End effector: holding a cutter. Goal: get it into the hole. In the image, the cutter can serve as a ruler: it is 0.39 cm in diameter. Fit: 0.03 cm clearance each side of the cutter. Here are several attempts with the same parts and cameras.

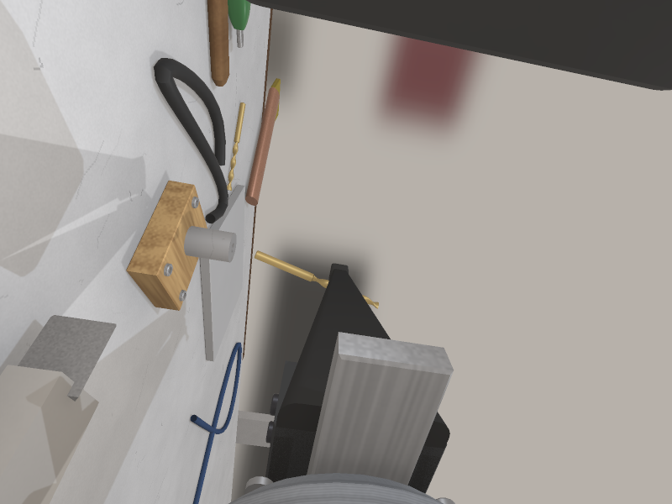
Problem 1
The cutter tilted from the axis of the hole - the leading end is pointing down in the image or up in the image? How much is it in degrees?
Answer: 14° up
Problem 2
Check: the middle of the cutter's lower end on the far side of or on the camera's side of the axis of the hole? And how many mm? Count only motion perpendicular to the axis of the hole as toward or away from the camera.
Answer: 4.1 mm to the camera's side
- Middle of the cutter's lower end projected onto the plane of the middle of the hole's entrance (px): (230, 249)
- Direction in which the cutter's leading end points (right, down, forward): [-0.90, -0.40, -0.18]
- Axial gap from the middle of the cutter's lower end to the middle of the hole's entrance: 11.4 mm

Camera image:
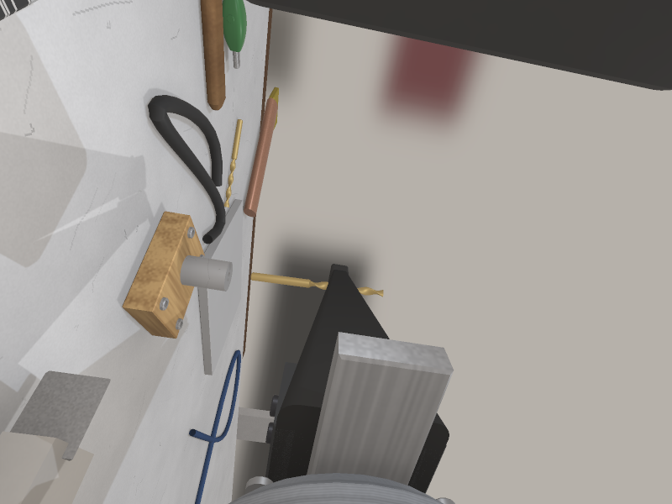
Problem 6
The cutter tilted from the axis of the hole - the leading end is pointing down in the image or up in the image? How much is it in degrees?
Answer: 1° down
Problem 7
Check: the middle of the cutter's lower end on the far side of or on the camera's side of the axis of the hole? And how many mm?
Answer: 3.6 mm to the far side
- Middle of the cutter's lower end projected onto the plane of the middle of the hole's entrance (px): (230, 272)
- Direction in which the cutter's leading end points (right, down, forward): [-0.99, -0.13, 0.04]
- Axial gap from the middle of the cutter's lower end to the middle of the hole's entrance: 9.8 mm

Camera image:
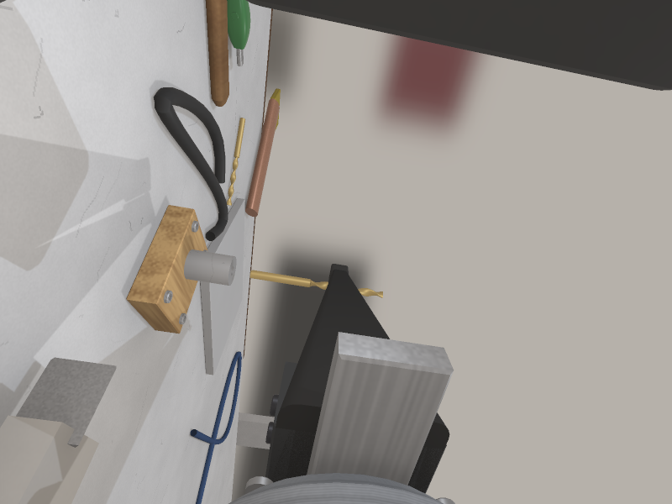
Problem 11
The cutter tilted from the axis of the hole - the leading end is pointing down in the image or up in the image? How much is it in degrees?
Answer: 0°
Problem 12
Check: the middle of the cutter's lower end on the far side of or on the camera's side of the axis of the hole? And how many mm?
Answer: 0.0 mm
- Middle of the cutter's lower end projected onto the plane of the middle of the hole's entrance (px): (232, 271)
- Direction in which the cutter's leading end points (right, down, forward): [-0.98, -0.16, -0.07]
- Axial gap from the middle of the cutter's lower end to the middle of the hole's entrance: 8.3 mm

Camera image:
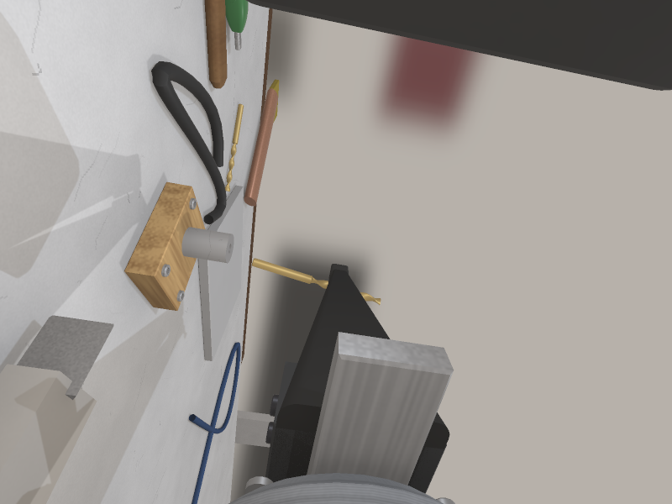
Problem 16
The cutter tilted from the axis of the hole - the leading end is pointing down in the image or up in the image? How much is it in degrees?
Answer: 8° up
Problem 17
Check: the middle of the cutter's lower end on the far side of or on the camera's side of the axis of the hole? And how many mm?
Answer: 4.2 mm to the camera's side
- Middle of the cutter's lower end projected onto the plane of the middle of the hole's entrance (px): (226, 257)
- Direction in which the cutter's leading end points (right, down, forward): [-0.94, -0.31, -0.14]
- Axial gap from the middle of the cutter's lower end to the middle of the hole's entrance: 12.0 mm

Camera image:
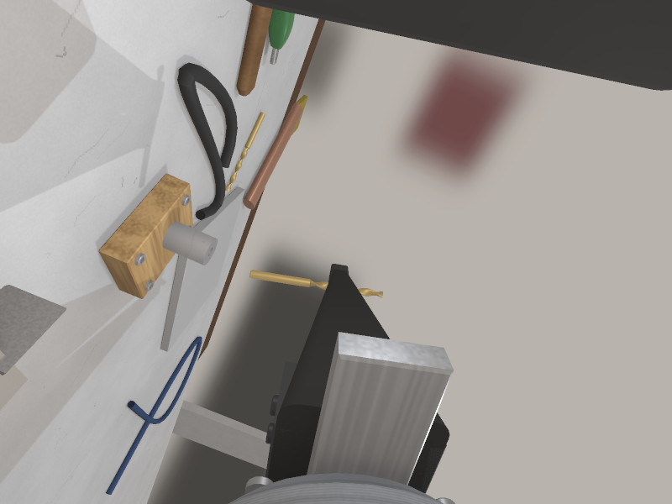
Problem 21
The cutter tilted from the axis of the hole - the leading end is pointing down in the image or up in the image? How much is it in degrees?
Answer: 14° down
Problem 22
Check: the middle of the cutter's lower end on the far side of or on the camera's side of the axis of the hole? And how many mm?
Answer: 3.1 mm to the camera's side
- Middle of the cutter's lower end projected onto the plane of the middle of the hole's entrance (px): (207, 255)
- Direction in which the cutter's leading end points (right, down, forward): [-0.98, -0.16, -0.07]
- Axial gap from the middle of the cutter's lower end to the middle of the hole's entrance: 21.4 mm

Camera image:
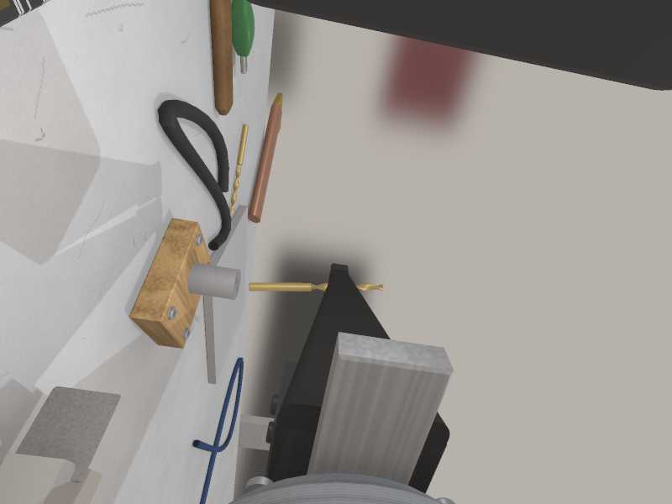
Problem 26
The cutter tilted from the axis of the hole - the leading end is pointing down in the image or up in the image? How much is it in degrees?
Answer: 9° down
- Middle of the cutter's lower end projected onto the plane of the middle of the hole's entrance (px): (236, 284)
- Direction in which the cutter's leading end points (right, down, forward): [-0.98, -0.02, -0.19]
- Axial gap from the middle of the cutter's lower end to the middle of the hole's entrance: 5.7 mm

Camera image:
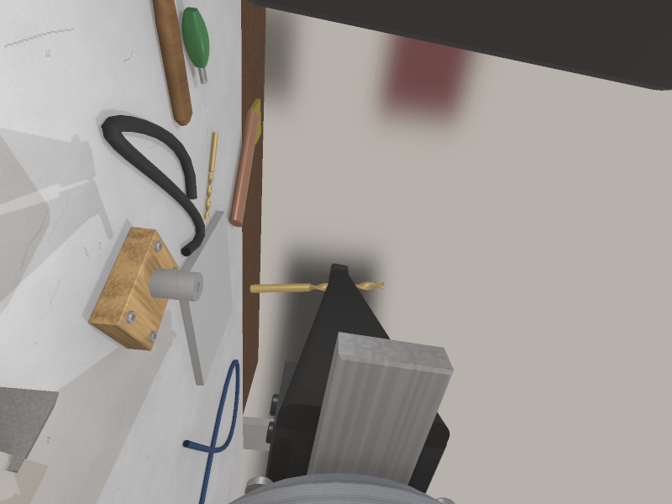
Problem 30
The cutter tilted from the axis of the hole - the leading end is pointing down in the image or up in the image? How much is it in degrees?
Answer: 7° down
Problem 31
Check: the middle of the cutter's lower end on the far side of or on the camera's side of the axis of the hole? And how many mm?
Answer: 1.8 mm to the camera's side
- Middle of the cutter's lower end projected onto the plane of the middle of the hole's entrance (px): (197, 283)
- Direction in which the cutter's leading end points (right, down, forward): [-1.00, 0.02, 0.01]
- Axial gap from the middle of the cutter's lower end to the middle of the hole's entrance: 24.9 mm

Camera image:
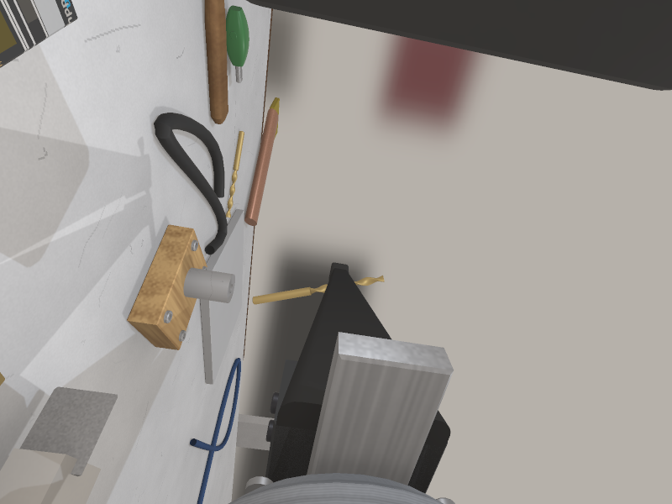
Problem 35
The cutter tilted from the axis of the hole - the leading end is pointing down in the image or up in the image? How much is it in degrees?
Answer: 18° down
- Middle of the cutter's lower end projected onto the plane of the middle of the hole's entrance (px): (230, 297)
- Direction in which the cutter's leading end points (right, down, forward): [-0.98, 0.17, 0.06]
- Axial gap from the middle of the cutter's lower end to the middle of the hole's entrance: 10.8 mm
